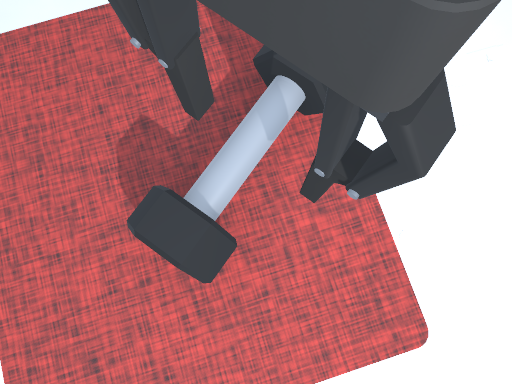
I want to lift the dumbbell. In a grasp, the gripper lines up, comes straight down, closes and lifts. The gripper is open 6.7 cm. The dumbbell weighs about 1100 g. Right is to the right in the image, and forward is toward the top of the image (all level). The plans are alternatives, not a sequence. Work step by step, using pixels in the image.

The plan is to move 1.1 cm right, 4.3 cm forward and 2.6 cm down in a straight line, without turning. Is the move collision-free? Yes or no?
Path of the gripper's tip: (256, 145) to (273, 92)
Height above the table: 6.7 cm to 4.2 cm
Nothing is in the way.
Answer: Yes

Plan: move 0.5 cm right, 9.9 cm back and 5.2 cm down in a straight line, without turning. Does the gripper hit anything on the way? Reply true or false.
Path of the gripper's tip: (256, 145) to (264, 328)
Height above the table: 6.7 cm to 1.5 cm
After 5.5 cm, a finger hits the dumbbell at (202, 212).
Answer: true

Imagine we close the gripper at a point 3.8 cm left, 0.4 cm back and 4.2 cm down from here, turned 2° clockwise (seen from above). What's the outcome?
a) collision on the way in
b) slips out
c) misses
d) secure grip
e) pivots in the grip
Open fingertips: (156, 141) and (237, 204)
Their height above the table: 2.5 cm
Way in: clear.
The fingers overlap it by 1.5 cm from their tips.
Width at the pads: 2.4 cm
Once gripped, the pads press on it about 5° from head-on.
Weight: about 1100 g
Center of mass: (245, 148), 3.1 cm horizontally from the middle of where it's gripped
That's more twist than the pads can resist.
Answer: e
